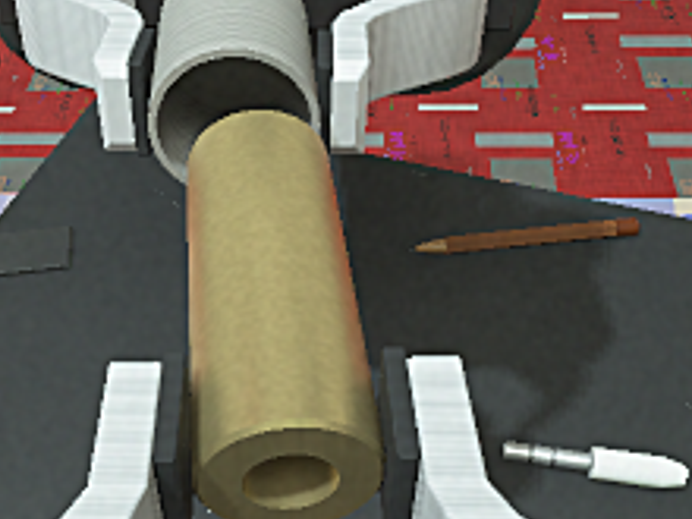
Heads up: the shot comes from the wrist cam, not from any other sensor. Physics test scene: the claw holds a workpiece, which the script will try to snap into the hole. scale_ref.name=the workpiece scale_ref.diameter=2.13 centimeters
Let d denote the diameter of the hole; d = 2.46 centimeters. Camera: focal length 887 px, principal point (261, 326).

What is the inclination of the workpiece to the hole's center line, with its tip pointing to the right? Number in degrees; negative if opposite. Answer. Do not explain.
-2.4
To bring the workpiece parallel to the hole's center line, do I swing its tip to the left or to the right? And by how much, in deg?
right, 2.4 degrees
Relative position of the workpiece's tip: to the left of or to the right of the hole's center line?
right
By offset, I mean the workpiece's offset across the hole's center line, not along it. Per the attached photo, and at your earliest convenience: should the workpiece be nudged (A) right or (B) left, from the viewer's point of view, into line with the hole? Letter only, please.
B
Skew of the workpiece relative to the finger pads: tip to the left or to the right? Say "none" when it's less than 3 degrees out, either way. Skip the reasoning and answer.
left
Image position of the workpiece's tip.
(258, 170)
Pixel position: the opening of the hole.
(234, 128)
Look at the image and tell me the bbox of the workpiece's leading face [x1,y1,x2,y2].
[186, 110, 328, 225]
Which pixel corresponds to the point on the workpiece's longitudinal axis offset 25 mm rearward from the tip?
(270, 288)
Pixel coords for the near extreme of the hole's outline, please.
(232, 56)
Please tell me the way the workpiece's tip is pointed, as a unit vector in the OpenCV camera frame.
[-0.07, -0.73, 0.68]
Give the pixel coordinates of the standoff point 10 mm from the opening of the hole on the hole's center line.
(234, 165)
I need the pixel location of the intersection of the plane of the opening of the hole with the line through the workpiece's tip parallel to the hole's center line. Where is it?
(256, 130)
